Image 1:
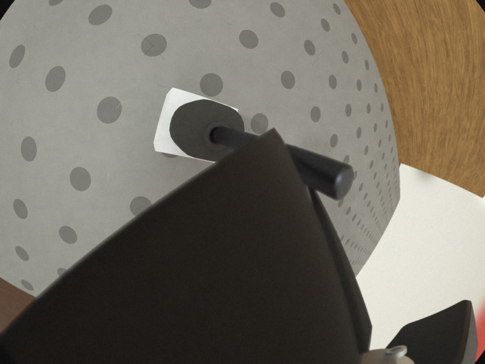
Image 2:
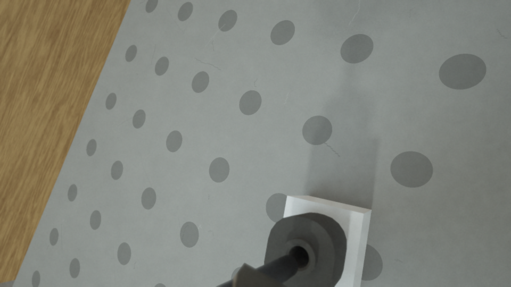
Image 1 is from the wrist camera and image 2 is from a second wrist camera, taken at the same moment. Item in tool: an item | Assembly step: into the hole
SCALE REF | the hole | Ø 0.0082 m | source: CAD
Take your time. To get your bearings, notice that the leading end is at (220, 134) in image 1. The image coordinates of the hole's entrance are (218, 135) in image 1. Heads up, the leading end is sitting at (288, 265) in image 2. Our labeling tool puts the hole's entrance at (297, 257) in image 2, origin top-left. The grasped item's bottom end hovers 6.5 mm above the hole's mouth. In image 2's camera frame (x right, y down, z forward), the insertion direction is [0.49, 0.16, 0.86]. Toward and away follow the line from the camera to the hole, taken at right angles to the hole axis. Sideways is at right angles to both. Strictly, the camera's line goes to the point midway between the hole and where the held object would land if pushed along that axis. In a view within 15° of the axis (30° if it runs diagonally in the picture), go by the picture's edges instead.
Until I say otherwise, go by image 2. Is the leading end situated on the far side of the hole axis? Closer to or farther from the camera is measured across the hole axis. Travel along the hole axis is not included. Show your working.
Image 2: leading end at (288, 265), hole at (297, 257)
Image 1: leading end at (220, 134), hole at (218, 135)
Let g be the gap along the axis, d the offset away from image 2's camera, and s the offset downward in image 2
s ≈ 0.7 mm
In image 2 it looks 4.3 mm out along the axis: 0.4 g + 0.92 d - 0.01 s = 4.3
In image 1 it looks 0.8 mm out along the axis: 0.38 g - 0.67 d - 0.63 s = 0.8
Solving: g = 6.5 mm, d = 1.8 mm
Answer: Yes

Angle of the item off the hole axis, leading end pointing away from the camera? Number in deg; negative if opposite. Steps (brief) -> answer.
If it were straight, the item would be seen about 26° from end-on
It's seen about 23° from end-on
Its tail end leans 26 - 23 = 3° towards the camera, so its leading end points away from the camera
Answer: +3
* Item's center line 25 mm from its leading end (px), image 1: (254, 146)
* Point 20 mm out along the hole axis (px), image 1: (239, 142)
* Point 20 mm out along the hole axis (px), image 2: (276, 270)
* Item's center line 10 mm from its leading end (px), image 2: (278, 271)
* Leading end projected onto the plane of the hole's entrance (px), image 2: (295, 261)
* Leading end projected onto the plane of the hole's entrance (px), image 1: (215, 133)

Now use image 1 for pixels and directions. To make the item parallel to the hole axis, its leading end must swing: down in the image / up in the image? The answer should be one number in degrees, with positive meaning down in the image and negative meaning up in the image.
+1

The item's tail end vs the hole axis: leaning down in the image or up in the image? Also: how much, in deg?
1 degree down
